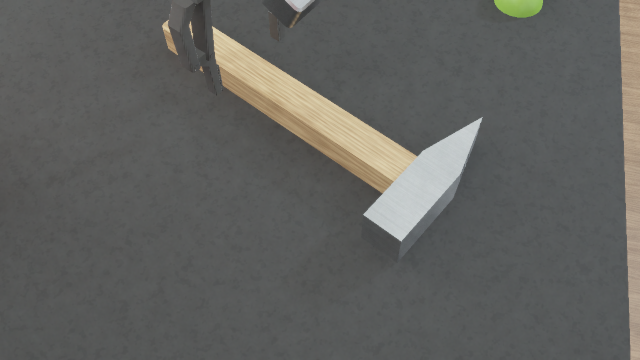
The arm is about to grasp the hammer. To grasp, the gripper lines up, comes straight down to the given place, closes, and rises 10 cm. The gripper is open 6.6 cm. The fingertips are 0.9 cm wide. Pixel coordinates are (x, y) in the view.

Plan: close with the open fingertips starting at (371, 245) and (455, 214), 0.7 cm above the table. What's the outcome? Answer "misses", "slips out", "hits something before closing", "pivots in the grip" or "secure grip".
slips out
